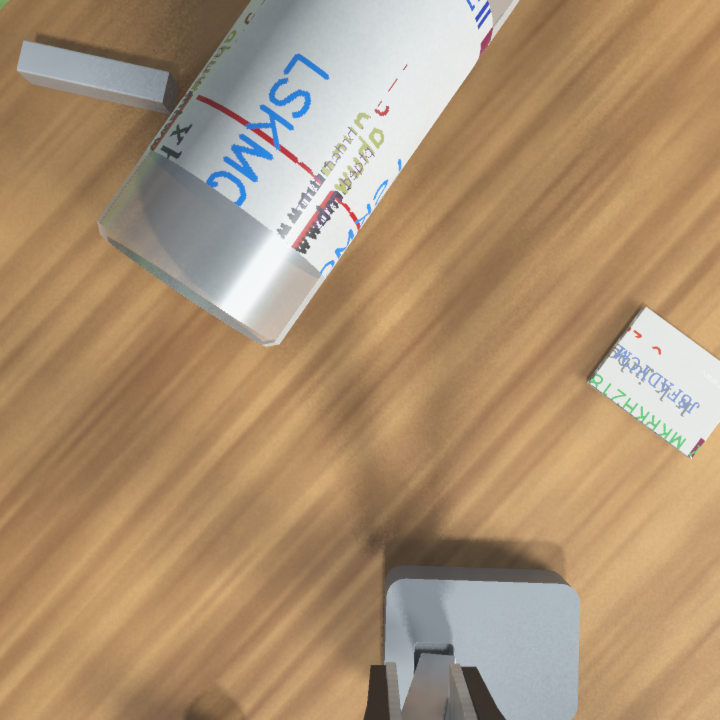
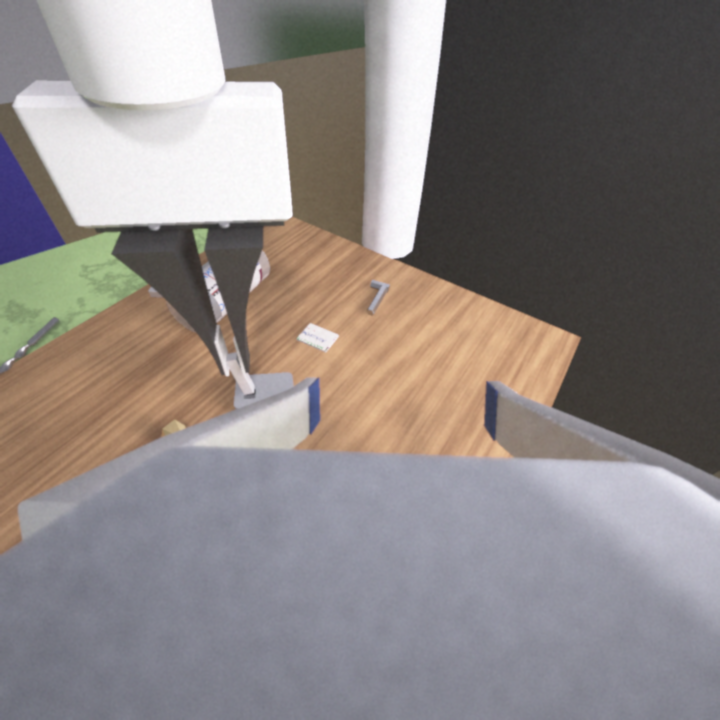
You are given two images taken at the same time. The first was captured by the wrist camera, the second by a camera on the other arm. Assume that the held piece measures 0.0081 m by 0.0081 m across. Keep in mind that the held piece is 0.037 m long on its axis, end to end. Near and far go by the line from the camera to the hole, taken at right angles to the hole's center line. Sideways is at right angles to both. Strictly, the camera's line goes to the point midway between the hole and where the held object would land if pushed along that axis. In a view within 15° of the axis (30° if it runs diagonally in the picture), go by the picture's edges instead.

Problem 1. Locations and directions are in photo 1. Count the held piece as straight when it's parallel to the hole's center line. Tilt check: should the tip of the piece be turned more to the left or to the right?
left
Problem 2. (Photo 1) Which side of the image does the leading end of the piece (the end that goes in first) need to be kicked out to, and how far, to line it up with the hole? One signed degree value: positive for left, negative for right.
9.3°
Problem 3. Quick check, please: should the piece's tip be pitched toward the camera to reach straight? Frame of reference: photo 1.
Yes
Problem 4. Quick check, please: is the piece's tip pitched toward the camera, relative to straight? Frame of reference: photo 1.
No
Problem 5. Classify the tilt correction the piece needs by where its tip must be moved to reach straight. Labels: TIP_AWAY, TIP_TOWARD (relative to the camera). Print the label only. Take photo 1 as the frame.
TIP_TOWARD
